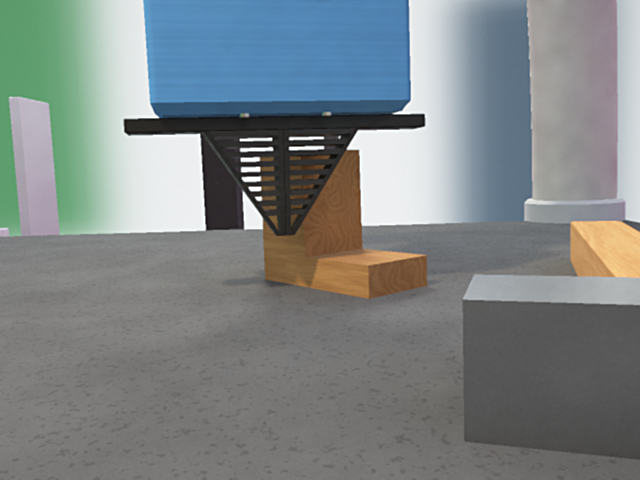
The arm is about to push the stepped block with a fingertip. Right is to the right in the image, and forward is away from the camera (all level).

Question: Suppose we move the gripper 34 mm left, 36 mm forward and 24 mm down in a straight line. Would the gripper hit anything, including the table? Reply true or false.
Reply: true
